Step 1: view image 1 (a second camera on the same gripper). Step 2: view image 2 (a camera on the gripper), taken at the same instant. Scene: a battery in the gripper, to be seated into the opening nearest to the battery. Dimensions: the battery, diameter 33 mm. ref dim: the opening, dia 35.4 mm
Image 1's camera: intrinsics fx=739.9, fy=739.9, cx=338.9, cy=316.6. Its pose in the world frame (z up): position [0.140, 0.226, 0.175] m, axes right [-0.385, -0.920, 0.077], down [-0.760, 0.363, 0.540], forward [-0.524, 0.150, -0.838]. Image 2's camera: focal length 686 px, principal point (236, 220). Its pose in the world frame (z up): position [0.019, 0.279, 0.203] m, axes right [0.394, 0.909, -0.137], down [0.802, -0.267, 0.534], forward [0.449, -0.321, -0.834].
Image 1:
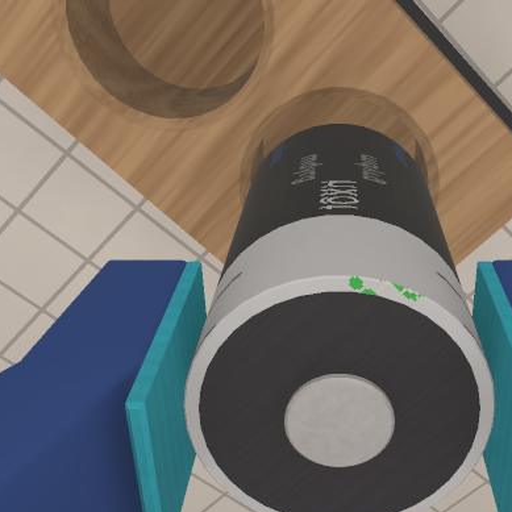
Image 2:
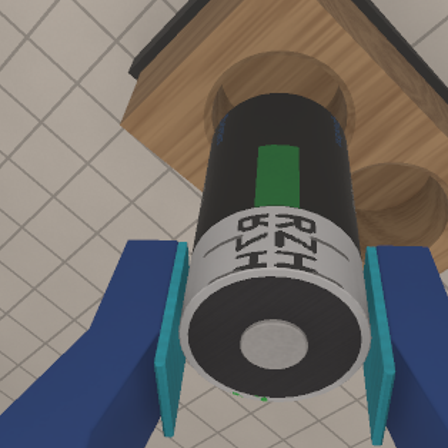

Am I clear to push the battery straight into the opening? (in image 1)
Yes. It's lined up and straight, so guide it straight in.
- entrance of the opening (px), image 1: (339, 189)
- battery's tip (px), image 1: (338, 215)
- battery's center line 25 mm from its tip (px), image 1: (339, 274)
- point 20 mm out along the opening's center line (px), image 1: (339, 227)
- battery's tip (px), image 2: (278, 154)
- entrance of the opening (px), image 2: (279, 122)
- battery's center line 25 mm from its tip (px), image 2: (277, 216)
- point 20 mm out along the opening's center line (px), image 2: (278, 164)
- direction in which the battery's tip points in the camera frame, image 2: [0.06, -0.60, 0.79]
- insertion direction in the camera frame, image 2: [0.06, -0.60, 0.80]
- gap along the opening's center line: 0.0151 m
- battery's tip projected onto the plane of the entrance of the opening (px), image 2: (279, 123)
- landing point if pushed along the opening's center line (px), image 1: (338, 188)
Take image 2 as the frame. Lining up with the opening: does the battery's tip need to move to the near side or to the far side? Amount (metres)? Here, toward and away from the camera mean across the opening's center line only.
0.0003 m to the near side
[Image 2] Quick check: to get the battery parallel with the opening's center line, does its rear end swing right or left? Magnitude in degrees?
0°
